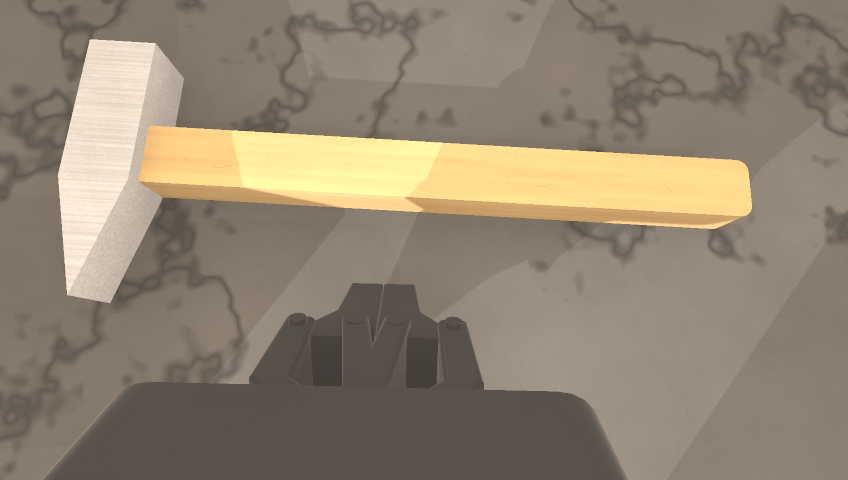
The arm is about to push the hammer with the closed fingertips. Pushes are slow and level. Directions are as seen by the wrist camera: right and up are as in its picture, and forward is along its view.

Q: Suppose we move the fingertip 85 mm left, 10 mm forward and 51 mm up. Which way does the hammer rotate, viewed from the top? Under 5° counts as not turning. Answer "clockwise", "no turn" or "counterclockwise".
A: no turn
